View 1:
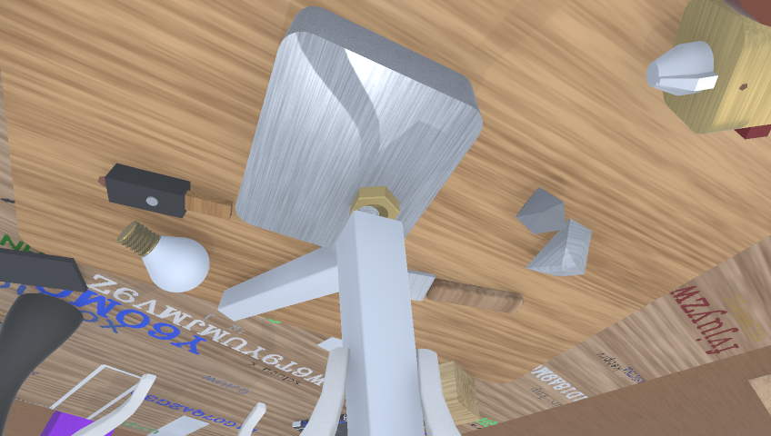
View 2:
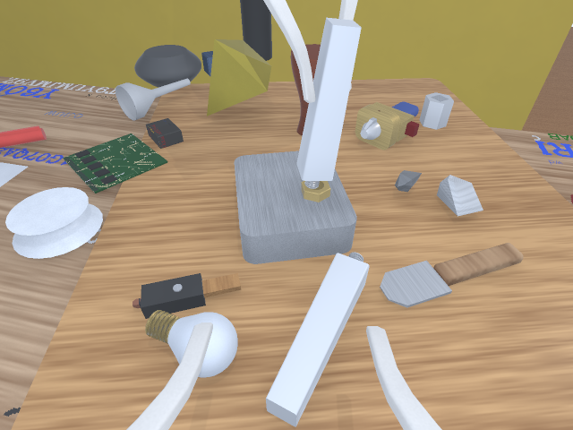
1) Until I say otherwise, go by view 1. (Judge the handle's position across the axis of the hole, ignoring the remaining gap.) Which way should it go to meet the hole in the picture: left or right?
Right
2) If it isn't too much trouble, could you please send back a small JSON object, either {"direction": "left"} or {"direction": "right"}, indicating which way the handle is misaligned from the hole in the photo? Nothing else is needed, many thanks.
{"direction": "left"}
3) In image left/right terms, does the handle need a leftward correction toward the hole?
No
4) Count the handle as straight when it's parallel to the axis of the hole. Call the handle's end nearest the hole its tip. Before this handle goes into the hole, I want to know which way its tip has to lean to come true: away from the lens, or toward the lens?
Away from the lens
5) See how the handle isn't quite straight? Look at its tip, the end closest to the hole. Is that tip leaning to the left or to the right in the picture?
Left
